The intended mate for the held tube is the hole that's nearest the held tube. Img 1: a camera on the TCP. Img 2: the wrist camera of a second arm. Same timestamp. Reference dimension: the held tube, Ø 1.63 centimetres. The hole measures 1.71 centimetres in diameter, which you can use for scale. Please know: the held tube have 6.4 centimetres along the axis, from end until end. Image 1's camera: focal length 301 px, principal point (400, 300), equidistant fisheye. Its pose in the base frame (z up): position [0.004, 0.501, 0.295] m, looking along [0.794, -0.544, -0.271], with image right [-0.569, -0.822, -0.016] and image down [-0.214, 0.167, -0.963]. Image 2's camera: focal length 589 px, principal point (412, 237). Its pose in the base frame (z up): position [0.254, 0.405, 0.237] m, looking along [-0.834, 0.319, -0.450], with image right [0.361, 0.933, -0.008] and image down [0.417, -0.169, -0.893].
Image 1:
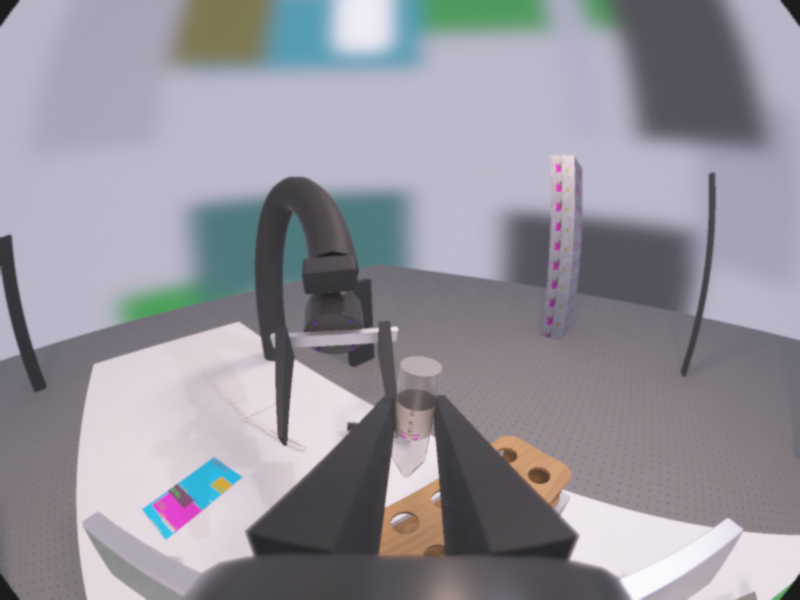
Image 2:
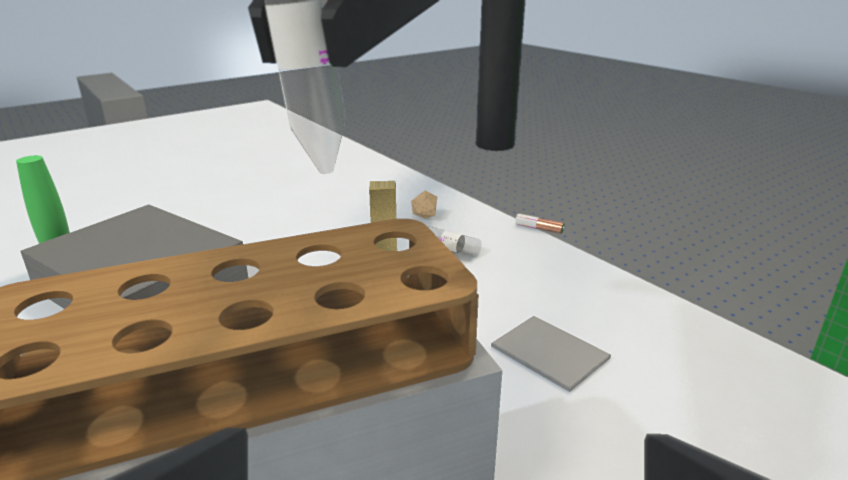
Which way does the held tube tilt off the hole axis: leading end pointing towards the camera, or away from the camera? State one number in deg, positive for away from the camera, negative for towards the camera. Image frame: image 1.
0
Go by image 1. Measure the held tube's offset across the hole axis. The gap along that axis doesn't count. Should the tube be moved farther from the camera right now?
No
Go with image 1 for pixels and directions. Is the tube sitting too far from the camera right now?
Yes
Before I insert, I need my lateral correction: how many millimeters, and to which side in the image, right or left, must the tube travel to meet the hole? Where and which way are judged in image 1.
1 mm, left
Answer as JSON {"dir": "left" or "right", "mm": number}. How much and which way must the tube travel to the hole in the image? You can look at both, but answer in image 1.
{"dir": "left", "mm": 1}
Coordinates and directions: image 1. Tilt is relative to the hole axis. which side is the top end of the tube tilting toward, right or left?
right
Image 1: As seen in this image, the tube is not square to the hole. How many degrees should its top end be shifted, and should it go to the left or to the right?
6 degrees, to the left
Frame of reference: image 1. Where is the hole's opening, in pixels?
(405, 522)
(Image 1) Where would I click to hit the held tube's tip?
(405, 475)
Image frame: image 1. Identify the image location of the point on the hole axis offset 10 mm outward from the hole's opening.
(404, 513)
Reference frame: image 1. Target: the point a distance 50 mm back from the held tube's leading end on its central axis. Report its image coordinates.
(417, 395)
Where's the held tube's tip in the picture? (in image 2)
(326, 171)
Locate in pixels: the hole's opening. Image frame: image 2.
(339, 295)
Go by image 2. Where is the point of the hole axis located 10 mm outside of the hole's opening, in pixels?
(337, 269)
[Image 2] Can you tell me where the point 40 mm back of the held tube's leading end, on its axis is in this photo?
(302, 32)
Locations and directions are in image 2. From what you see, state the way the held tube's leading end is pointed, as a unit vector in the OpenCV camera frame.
[0.11, 0.90, 0.43]
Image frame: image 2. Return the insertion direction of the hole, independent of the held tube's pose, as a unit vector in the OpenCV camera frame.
[0.01, 0.89, 0.45]
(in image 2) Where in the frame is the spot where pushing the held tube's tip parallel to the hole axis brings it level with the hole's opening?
(336, 297)
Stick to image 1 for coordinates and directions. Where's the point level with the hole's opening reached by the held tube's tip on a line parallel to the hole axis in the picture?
(406, 520)
